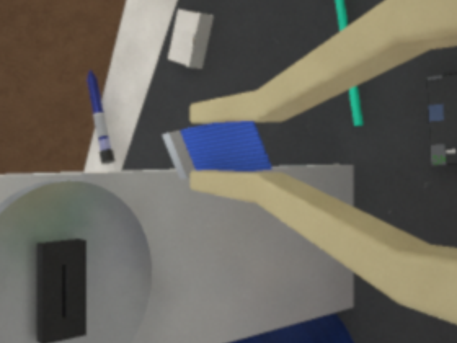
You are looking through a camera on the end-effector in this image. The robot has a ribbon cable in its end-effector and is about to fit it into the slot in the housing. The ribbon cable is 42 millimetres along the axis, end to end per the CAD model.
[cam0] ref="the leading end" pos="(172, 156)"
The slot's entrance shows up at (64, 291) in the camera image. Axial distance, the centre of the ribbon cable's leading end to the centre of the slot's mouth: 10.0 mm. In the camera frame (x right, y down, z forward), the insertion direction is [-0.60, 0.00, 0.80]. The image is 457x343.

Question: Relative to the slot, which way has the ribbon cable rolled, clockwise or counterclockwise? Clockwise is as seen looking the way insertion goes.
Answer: Counterclockwise
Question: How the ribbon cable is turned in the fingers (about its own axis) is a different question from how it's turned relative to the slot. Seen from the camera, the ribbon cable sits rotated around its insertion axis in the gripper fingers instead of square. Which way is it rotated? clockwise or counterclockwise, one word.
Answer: counterclockwise
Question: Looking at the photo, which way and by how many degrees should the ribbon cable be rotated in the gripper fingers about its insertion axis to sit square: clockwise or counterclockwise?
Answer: clockwise, 23°
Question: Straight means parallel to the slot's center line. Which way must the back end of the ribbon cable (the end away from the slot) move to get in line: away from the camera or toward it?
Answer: Away from the camera
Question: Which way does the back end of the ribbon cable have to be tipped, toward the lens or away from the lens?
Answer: Away from the lens
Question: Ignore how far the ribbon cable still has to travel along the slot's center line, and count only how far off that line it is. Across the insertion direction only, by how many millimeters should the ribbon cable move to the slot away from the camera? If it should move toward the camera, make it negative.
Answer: -24 mm
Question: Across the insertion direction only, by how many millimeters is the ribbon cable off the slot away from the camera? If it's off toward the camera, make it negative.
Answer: +24 mm
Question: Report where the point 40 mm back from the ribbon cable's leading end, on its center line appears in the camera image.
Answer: (255, 142)
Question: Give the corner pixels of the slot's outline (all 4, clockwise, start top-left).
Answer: (62, 265), (66, 264), (66, 317), (62, 318)
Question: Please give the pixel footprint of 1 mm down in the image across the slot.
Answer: 3.4
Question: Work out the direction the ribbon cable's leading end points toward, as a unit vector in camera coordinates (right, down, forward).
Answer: [-0.52, 0.11, 0.85]
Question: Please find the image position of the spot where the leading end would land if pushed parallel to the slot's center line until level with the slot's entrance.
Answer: (153, 156)
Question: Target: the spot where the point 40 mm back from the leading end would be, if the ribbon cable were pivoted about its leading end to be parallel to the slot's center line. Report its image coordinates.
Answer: (266, 158)
